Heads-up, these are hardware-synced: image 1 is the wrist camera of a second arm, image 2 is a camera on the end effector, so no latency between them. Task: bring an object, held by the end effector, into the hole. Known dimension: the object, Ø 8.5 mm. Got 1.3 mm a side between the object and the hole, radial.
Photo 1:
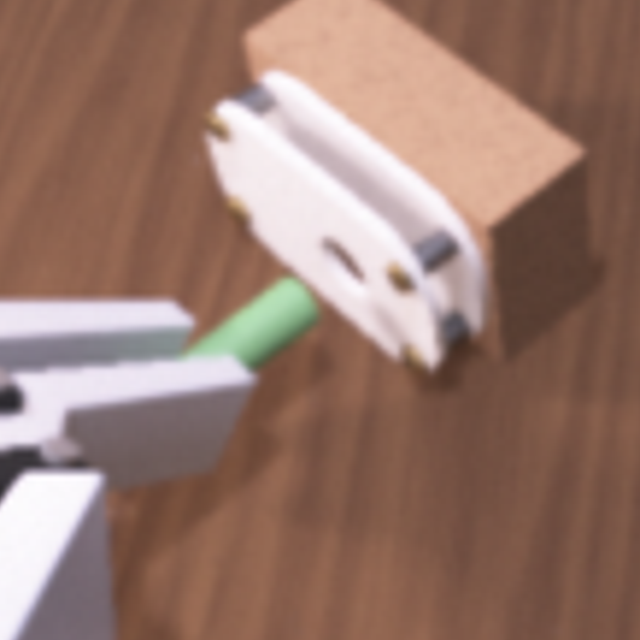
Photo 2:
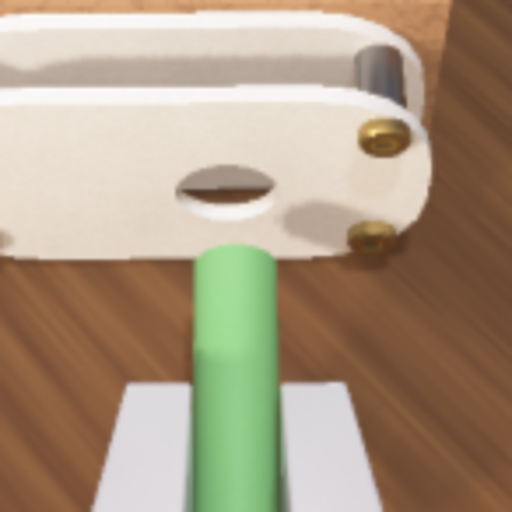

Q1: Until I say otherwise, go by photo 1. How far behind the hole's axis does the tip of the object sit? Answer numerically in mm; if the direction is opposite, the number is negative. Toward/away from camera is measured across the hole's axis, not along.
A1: -0.7
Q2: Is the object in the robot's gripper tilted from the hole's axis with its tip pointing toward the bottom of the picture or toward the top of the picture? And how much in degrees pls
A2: 0 degrees
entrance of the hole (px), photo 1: (343, 266)
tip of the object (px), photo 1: (302, 300)
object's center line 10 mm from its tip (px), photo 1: (251, 339)
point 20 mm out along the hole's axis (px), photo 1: (243, 341)
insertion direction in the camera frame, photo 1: [0.72, -0.53, 0.46]
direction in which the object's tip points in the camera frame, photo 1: [0.72, -0.52, 0.46]
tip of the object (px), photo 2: (235, 264)
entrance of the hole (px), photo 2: (227, 193)
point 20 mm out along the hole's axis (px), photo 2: (227, 363)
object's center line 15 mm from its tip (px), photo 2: (236, 398)
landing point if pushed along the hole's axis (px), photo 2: (234, 191)
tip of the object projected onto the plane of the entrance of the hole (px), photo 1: (347, 267)
